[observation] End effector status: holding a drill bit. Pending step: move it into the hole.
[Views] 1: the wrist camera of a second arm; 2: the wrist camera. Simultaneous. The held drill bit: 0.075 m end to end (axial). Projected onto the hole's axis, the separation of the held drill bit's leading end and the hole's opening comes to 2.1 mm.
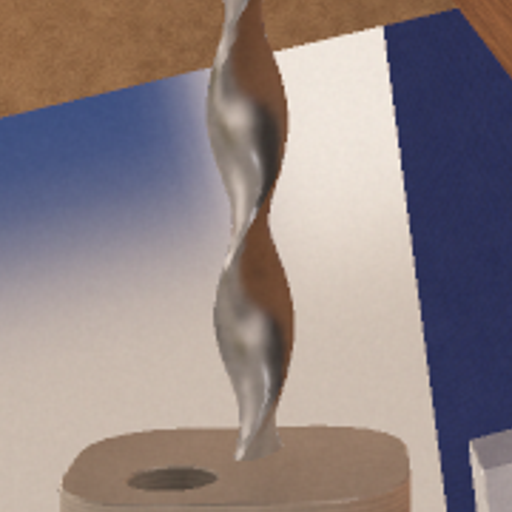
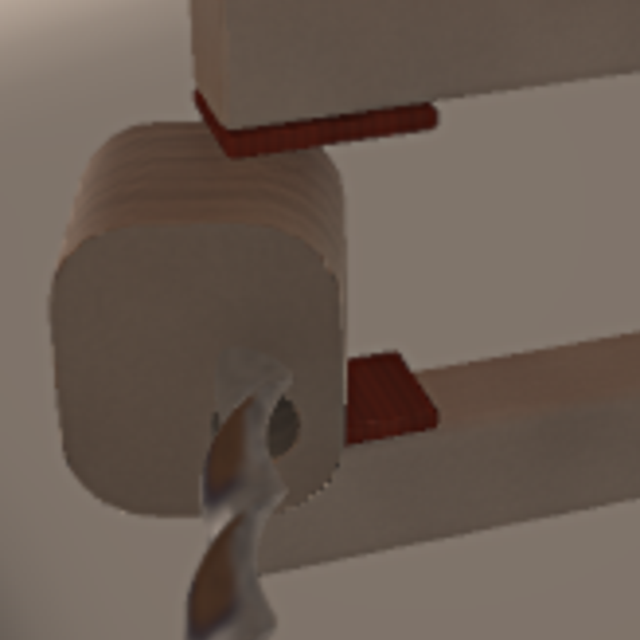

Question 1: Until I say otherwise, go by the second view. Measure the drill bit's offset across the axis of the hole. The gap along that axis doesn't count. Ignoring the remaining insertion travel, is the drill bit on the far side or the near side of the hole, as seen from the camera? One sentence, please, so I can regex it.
It is on the near side.
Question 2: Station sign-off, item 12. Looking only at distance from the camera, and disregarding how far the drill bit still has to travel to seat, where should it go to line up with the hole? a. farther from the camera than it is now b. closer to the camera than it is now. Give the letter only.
a
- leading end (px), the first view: (258,451)
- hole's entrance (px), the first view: (172,477)
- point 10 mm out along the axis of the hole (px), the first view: (166,357)
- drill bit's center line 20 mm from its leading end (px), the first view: (250,204)
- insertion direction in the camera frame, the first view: [0.03, 0.99, 0.16]
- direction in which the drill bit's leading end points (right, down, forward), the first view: [0.03, 0.99, 0.16]
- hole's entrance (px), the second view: (256,426)
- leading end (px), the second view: (255,366)
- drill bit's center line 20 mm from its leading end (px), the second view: (242,504)
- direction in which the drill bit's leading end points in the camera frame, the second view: [-0.02, -0.44, 0.90]
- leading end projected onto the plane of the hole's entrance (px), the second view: (256,353)
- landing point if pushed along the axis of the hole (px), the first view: (259,476)
